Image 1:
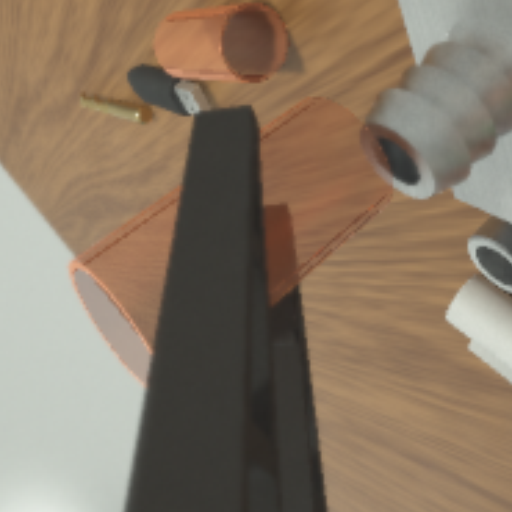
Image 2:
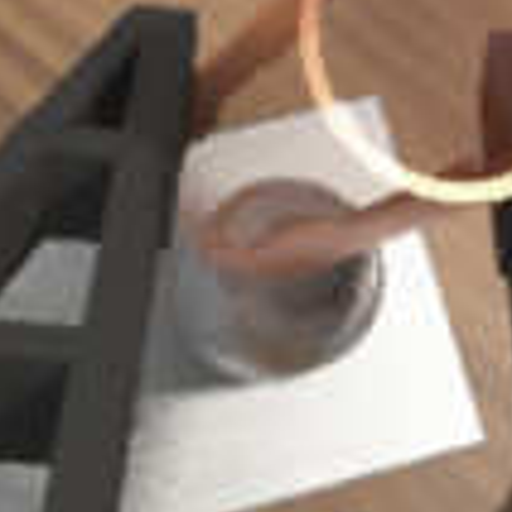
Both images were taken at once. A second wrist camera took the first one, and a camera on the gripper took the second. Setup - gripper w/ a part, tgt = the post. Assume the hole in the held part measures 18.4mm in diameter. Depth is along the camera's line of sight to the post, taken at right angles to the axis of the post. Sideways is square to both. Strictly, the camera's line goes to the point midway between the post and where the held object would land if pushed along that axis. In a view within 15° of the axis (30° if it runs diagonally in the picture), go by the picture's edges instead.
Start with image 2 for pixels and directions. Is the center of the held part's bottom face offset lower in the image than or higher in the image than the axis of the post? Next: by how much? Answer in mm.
Higher, 8.6 mm
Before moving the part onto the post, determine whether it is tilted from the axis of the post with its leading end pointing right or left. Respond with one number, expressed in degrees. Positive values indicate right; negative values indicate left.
-8.7
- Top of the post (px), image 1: [395, 161]
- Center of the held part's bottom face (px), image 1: [341, 154]
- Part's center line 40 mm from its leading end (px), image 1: [130, 318]
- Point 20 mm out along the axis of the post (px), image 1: [300, 253]
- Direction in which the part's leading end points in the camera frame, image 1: [0.72, -0.47, 0.51]
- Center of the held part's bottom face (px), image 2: [268, 162]
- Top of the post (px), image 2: [298, 264]
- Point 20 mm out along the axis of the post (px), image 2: [337, 230]
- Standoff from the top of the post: 2.5 mm
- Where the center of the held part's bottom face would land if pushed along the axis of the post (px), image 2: [265, 168]
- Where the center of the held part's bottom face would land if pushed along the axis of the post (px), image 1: [352, 144]
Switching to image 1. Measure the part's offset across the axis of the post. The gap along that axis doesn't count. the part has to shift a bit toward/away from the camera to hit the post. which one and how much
toward, 6.6 mm
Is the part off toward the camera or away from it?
away
